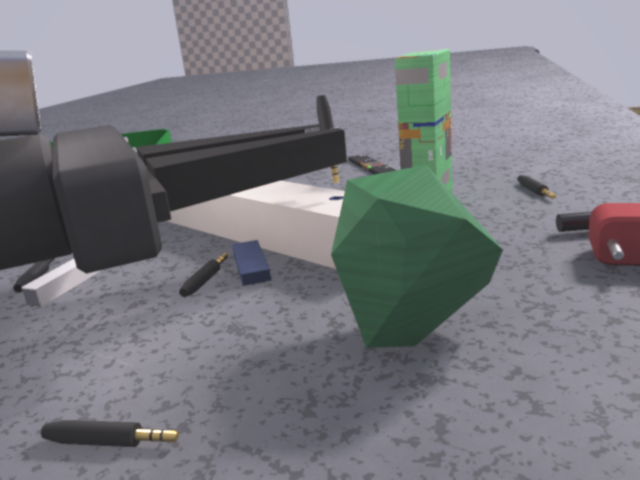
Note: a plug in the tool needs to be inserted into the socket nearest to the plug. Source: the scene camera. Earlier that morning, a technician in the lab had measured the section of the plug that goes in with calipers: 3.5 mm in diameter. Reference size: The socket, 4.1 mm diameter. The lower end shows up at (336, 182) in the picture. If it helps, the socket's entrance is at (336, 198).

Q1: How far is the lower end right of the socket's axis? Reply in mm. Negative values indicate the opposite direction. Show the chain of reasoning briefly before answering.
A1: Lower end at (336, 182), socket at (336, 198)
Gap along the axis ≈ 8.9 mm
Pushed straight in, it lands at (338, 198)
Its miss has a component of 1.7 px right
Scale that way ≈ 1.83 px/mm
Offset = 1.7 / 1.83 = 0.9 mm
=> 0.9
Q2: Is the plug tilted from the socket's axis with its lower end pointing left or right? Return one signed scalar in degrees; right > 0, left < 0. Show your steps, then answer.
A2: Lower end at (336, 182)
30 mm back along its center line: (326, 127)
If it were straight, that would be at (331, 127)
The difference has a component of 5.0 px left
At about 1.89 px/mm, that's 5.0 / 1.89 = 2.6 mm
Its back end leans asin(2.6 / 30) = 5° that way, so its lower end points right
=> 5
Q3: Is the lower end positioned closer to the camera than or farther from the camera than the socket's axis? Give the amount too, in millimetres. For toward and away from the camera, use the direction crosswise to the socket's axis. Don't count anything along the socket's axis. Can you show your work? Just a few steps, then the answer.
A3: Lower end at (336, 182), socket at (336, 198)
Gap along the axis ≈ 8.9 mm
Pushed straight in, it lands at (338, 198)
Its miss has a component of 0.3 px closer to the camera
Scale that way ≈ 0.53 px/mm
Offset = 0.3 / 0.53 = 0.6 mm
=> 0.6 mm closer
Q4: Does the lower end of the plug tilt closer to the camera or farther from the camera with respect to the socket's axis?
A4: closer
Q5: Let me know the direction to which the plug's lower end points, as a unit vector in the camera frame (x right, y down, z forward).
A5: [0.18, 0.98, 0.10]
